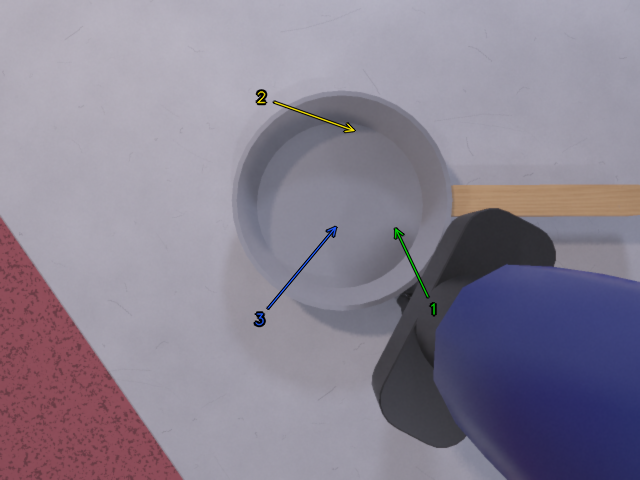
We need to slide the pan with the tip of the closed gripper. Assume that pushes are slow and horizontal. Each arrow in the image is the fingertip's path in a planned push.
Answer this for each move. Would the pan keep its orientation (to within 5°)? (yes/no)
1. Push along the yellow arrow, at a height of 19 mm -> no
